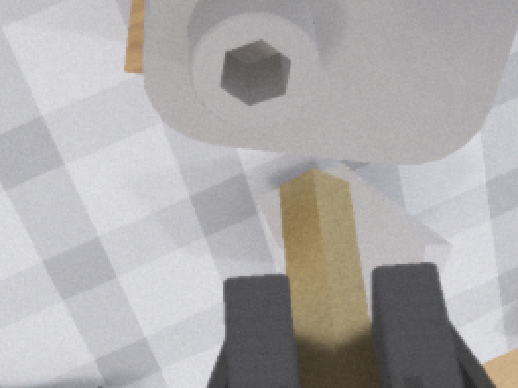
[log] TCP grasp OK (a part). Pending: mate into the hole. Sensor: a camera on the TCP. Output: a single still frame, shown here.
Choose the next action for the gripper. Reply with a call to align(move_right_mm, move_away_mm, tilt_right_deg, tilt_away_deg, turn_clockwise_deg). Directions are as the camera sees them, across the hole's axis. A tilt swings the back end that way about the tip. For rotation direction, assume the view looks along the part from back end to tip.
align(-5.0, 0.0, 0, -3, 13)
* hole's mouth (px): (255, 73)
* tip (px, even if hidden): (313, 197)
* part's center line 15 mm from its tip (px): (325, 291)
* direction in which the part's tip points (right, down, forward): [-0.07, -0.70, 0.71]
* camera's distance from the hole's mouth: 16.2 cm
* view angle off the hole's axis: 31°
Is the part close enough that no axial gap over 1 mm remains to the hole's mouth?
no
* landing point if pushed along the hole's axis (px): (295, 69)
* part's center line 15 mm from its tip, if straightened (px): (325, 285)
